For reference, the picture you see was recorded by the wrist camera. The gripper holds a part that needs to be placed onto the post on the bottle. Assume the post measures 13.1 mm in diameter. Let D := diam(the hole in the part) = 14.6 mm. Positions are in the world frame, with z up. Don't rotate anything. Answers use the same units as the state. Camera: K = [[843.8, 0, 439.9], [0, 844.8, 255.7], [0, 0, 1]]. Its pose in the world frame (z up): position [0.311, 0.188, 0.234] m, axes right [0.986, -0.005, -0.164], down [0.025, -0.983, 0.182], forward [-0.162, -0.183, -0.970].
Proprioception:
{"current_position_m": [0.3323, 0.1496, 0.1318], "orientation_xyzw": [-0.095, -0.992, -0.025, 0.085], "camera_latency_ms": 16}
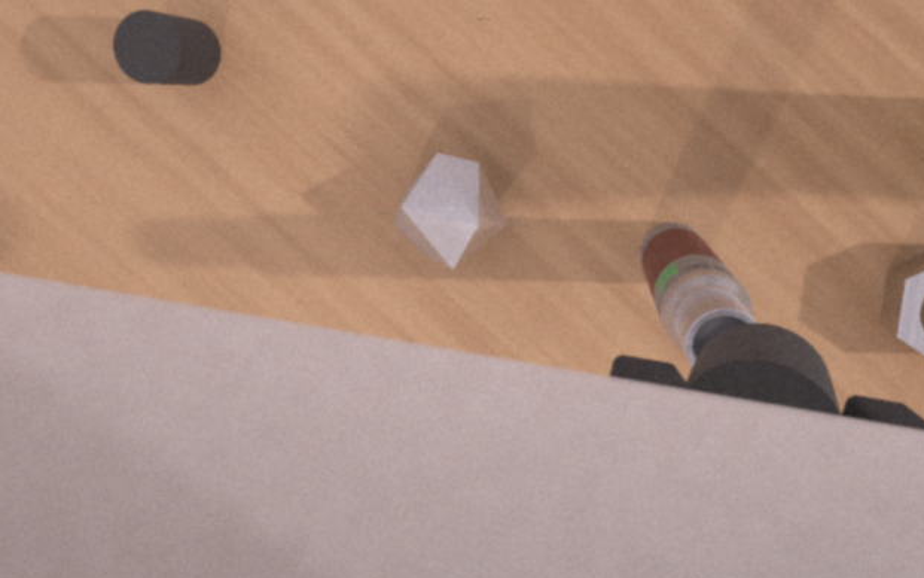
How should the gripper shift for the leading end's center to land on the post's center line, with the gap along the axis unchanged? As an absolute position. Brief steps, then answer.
Now at [0.3323, 0.1496, 0.1318]
Move by [-0.0004, -0.0016, 0.0000]
x: 0.3323 - 0.0004 = 0.3319
y: 0.1496 - 0.0016 = 0.1480
z: 0.1318 + 0.0000 = 0.1318
=> [0.3319, 0.1480, 0.1318]
